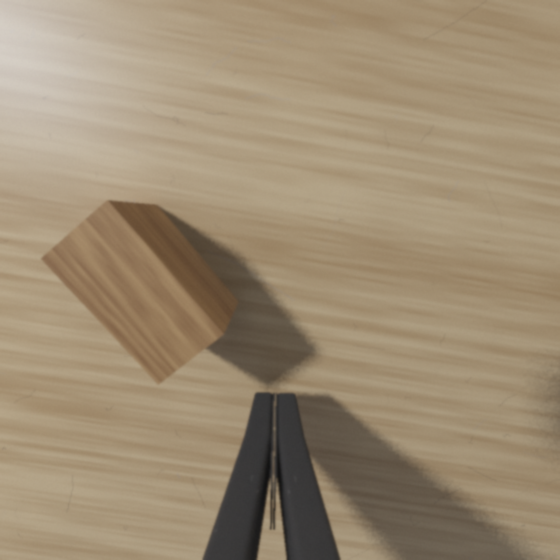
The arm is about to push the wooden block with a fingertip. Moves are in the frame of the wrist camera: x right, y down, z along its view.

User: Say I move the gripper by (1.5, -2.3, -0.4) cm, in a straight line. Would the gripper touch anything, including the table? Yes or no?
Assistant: No

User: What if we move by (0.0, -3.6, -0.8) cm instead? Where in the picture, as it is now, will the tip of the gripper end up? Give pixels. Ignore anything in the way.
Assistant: (274, 312)

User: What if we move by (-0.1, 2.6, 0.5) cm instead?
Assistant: (273, 478)

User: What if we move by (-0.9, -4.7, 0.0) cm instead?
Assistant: (247, 278)
